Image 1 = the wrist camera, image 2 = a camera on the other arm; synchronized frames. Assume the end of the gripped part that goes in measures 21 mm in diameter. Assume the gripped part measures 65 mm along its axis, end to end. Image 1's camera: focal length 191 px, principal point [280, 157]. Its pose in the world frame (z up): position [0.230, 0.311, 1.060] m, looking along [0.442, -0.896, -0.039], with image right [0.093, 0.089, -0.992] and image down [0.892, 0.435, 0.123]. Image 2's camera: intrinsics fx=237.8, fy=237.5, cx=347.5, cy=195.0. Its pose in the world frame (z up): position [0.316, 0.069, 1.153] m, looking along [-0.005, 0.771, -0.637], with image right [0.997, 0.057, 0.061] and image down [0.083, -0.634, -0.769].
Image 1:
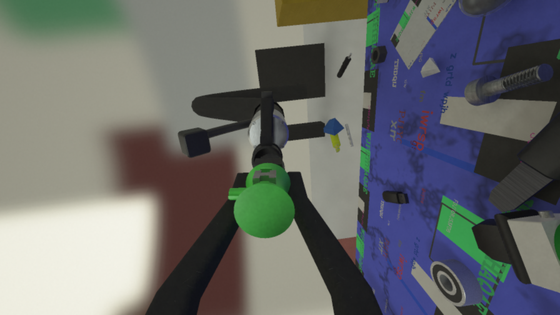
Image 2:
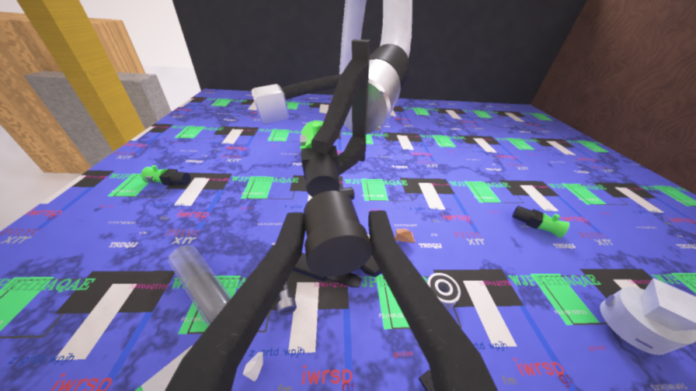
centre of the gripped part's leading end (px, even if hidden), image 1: [270, 166]
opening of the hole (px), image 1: [267, 161]
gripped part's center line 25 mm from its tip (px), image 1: [269, 178]
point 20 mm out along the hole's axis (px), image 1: [266, 166]
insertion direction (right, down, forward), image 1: [-0.04, -0.16, 0.99]
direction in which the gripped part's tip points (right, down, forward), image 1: [0.00, -0.25, 0.97]
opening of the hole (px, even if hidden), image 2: [328, 210]
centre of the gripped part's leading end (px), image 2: [323, 188]
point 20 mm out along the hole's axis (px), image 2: [323, 187]
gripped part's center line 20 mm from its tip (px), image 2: [321, 168]
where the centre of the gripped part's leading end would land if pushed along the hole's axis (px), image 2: [329, 214]
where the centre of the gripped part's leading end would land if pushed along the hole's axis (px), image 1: [270, 161]
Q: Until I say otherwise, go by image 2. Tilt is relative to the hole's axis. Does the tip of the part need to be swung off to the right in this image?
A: Yes.
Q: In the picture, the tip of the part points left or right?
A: left
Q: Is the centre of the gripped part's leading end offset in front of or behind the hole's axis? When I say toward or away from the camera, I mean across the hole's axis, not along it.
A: behind
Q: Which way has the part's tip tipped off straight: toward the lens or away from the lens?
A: Away from the lens, by 2°.
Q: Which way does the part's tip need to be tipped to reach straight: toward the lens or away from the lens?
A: Toward the lens, by 2°.
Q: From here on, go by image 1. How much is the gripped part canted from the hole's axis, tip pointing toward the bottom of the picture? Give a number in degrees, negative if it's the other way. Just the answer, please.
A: -5
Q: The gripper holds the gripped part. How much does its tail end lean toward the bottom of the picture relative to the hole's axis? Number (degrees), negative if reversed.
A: 5
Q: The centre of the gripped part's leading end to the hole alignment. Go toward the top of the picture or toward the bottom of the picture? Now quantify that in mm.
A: 0.0 mm
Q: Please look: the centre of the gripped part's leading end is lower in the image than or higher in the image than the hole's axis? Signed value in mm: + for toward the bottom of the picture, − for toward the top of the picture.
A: 0.0
